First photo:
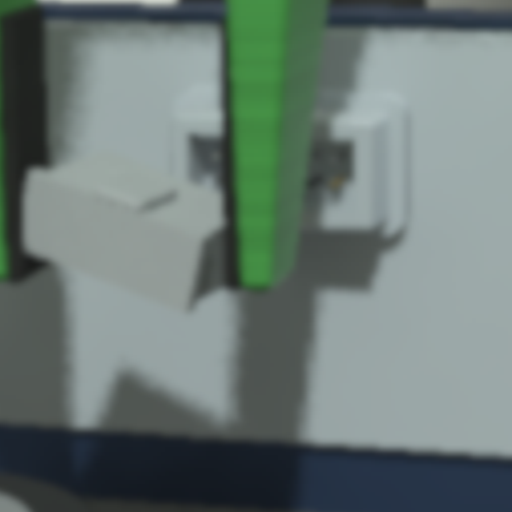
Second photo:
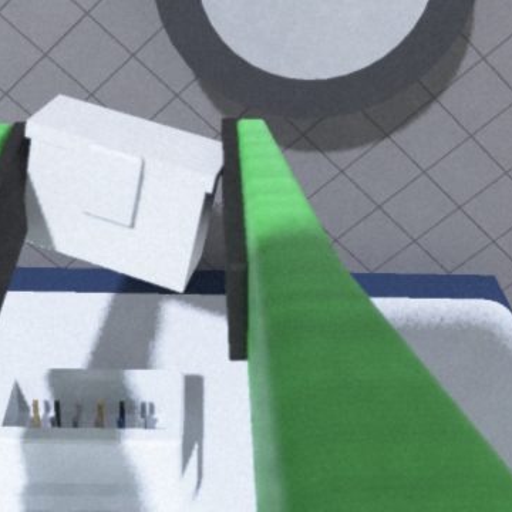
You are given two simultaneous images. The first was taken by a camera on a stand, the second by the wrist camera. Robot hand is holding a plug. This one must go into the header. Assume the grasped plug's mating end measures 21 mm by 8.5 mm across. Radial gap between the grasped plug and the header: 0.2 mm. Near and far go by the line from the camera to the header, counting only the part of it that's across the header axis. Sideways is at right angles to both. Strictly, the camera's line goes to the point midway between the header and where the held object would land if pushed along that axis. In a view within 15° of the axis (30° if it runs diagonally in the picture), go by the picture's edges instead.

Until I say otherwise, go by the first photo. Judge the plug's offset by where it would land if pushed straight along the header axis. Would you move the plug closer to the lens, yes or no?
Yes
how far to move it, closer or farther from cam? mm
closer, 3.7 mm
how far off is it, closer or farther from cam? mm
farther, 3.7 mm
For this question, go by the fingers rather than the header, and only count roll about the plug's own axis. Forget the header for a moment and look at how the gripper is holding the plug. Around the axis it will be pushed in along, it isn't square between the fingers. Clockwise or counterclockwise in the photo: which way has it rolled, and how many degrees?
clockwise, 15.1 degrees
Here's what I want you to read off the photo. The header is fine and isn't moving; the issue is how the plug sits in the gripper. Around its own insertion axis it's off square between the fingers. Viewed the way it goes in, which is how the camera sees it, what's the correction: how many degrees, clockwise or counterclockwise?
15.1 degrees counterclockwise
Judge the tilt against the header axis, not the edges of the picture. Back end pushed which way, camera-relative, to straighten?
Toward the camera.
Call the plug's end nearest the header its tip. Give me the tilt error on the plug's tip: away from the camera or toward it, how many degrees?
Toward the camera, 9.5°
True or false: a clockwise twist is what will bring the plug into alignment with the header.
False
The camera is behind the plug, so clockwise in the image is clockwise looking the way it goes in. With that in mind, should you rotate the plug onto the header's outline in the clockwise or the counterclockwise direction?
Rotate it in the counterclockwise direction.
